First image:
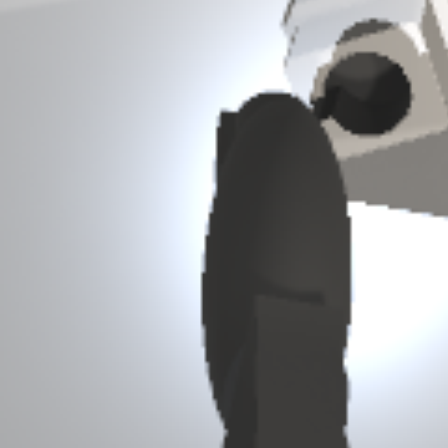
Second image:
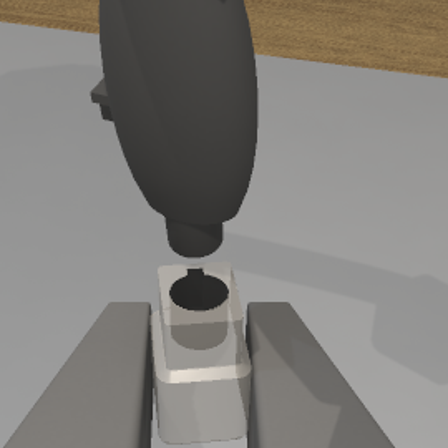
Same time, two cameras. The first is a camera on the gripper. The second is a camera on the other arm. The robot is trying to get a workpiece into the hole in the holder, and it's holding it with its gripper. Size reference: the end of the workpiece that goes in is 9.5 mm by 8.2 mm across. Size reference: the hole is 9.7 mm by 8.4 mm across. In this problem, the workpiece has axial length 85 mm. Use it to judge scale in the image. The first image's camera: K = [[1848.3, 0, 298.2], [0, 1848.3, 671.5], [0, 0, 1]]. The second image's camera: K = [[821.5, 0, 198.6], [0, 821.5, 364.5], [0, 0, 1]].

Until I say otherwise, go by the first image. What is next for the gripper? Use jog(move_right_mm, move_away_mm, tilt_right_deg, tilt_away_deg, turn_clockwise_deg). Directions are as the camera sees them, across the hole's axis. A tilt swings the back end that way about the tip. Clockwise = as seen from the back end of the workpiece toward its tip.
jog(7.4, -4.8, -9, 0, -33)
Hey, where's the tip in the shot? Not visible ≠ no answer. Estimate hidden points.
(274, 129)
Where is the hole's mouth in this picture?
(367, 94)
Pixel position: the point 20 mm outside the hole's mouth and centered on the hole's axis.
(340, 197)
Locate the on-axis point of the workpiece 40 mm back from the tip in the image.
(278, 380)
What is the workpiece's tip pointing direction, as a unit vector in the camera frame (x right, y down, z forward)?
[-0.02, -0.70, 0.71]
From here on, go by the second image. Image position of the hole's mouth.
(199, 292)
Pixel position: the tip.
(195, 239)
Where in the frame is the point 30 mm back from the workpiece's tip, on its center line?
(176, 52)
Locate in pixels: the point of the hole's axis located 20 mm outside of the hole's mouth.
(199, 165)
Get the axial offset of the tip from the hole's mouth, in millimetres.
2.8 mm
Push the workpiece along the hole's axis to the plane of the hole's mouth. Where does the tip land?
(195, 255)
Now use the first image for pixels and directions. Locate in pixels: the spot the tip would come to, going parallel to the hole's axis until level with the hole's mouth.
(279, 115)
